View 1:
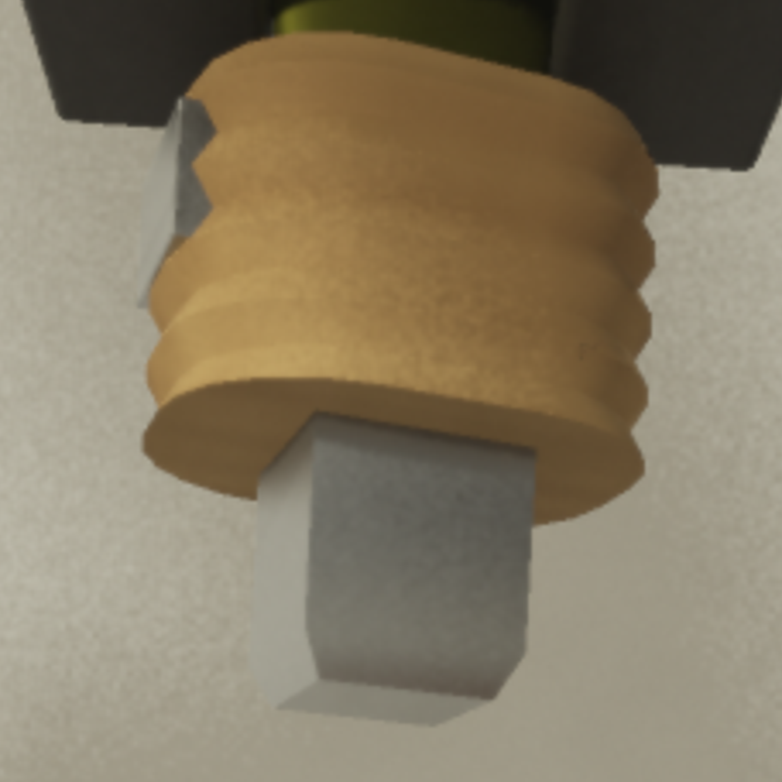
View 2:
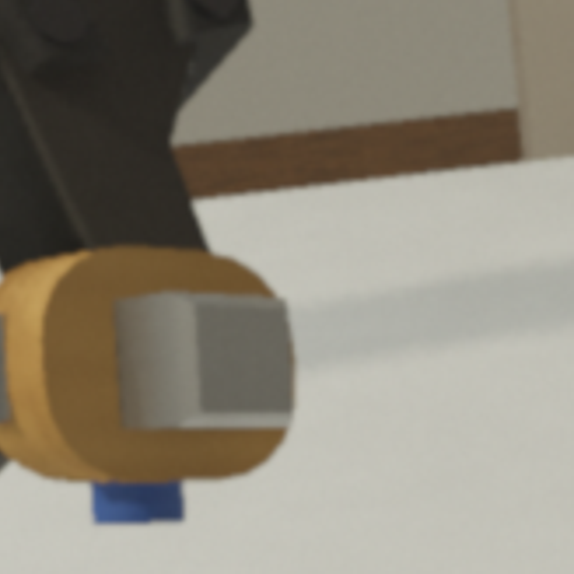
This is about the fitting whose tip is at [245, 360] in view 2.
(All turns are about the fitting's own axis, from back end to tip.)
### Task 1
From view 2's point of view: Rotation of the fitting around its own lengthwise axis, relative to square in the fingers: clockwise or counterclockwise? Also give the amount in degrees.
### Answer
17° clockwise
